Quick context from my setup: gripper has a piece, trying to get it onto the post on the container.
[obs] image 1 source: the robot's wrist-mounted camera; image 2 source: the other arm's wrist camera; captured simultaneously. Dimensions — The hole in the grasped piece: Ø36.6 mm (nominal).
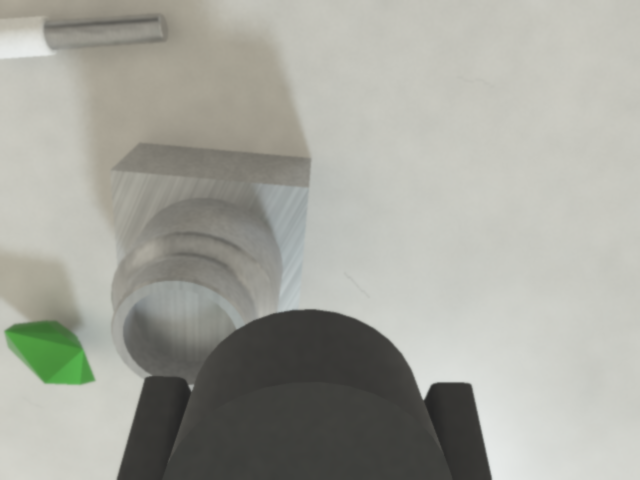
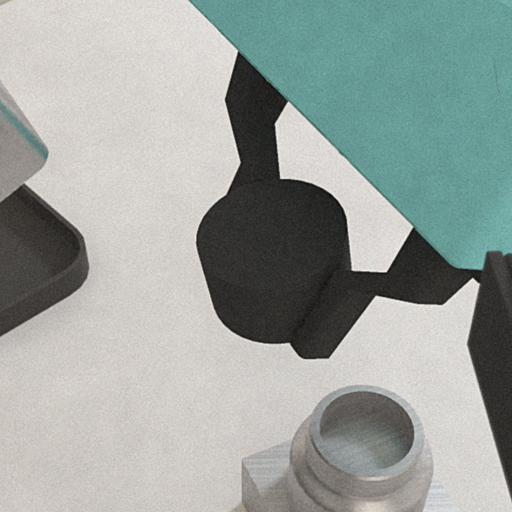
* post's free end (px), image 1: (180, 339)
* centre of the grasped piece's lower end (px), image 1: (305, 414)
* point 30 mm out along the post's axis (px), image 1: (146, 427)
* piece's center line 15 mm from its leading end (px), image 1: (307, 470)
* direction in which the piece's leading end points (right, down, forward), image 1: [-0.04, -0.29, 0.96]
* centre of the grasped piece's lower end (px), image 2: (282, 288)
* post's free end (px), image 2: (366, 429)
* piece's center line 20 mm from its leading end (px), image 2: (272, 240)
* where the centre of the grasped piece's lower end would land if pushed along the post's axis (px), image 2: (278, 370)
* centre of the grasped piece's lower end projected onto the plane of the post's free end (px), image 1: (311, 299)

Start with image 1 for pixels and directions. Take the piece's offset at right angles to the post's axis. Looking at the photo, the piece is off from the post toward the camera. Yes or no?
Yes

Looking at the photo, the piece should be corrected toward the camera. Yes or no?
No

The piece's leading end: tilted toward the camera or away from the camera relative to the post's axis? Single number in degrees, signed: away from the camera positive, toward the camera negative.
10

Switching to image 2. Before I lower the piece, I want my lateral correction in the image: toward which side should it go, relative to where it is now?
The right.

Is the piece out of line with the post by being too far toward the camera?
No

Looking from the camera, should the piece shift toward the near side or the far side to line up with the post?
Near side
